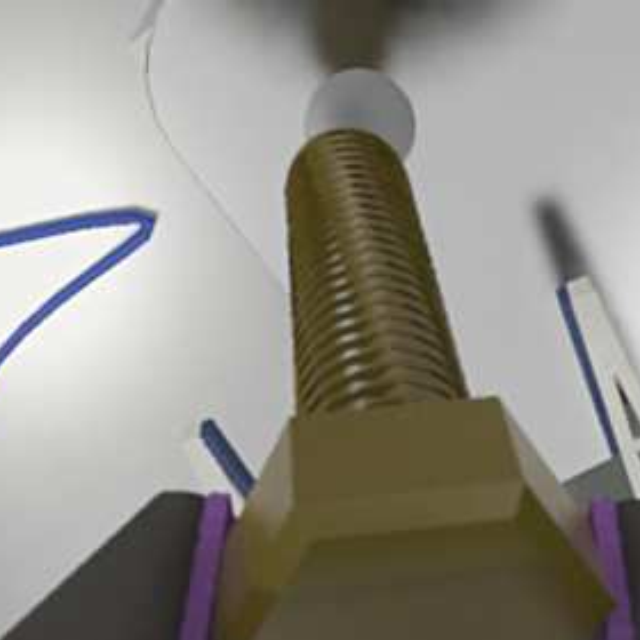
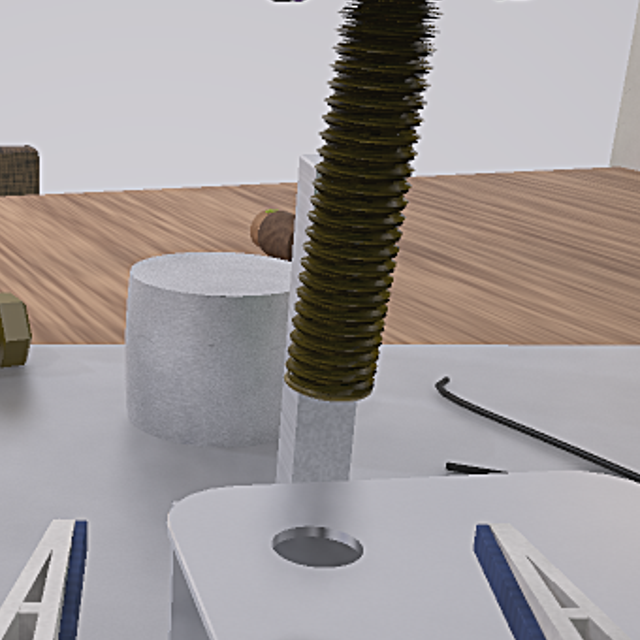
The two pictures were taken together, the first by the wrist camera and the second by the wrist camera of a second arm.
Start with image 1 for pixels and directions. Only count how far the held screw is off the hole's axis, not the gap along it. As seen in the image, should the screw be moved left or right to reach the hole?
Right

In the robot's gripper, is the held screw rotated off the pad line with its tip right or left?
left

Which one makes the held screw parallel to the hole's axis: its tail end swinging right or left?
left

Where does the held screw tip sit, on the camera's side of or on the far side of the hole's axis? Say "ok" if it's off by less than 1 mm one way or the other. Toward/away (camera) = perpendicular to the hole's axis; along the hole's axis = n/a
camera's side

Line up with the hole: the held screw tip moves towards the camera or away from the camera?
away

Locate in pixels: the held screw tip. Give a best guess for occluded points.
(347, 188)

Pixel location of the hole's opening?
(360, 128)

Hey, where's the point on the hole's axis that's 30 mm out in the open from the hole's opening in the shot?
(360, 214)

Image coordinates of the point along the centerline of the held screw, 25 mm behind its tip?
(362, 285)

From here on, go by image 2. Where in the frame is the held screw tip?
(327, 386)

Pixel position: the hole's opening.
(317, 546)

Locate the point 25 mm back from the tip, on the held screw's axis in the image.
(351, 243)

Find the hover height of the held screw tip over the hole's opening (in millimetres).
29

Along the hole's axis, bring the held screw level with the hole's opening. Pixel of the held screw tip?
(313, 537)

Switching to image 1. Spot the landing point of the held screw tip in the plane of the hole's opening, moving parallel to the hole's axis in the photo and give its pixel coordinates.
(349, 107)

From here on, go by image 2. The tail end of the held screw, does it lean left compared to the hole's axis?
no
